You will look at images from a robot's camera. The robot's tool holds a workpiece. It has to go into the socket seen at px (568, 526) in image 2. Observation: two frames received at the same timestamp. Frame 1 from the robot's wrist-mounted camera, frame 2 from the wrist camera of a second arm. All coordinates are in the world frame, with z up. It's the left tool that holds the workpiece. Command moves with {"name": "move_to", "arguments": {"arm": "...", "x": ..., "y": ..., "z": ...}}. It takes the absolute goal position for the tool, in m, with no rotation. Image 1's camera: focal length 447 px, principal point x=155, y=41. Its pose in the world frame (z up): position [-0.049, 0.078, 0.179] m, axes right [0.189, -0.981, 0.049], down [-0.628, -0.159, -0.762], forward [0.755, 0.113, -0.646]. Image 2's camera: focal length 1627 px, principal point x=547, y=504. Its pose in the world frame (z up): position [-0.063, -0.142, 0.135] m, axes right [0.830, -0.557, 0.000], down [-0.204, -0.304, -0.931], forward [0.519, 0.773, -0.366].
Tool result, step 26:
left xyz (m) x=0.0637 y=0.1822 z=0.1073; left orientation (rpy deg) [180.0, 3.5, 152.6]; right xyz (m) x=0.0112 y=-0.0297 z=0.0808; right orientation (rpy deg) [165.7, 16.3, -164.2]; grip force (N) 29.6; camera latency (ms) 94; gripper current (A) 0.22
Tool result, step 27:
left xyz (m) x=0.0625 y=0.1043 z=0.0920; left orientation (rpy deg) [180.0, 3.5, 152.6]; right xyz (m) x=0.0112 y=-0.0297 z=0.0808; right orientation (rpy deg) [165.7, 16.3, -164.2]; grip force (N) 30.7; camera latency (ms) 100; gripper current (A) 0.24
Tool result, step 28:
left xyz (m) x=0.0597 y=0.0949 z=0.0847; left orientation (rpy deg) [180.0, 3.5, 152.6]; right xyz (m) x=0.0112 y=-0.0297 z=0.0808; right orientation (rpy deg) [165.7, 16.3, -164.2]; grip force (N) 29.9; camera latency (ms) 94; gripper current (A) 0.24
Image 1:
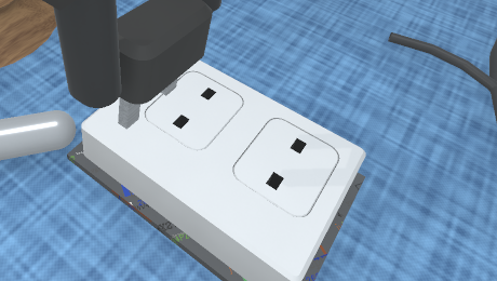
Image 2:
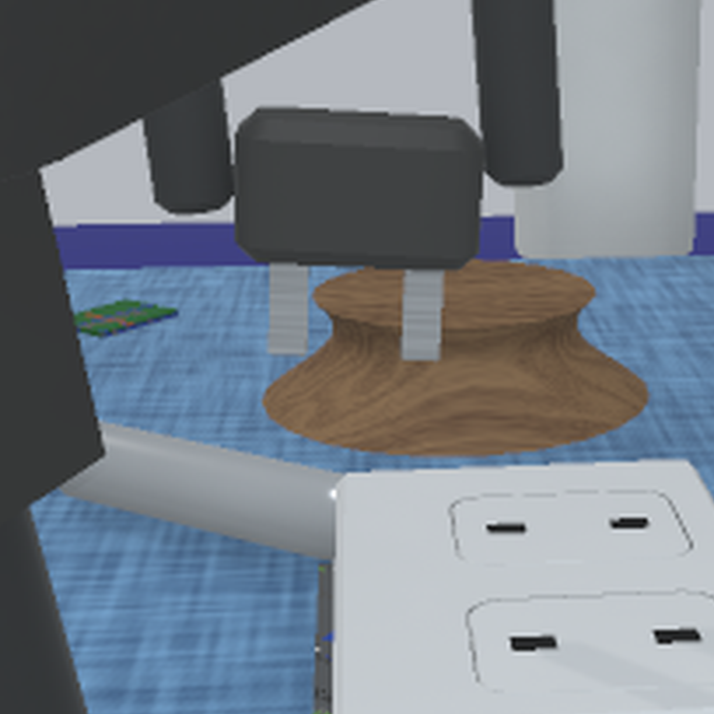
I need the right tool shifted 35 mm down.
{"name": "move_to", "arguments": {"arm": "right", "x": 0.0112, "y": -0.0297, "z": 0.0458}}
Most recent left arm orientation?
[180.0, 3.5, 152.6]
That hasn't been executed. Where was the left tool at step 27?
x=0.0625 y=0.1043 z=0.0920
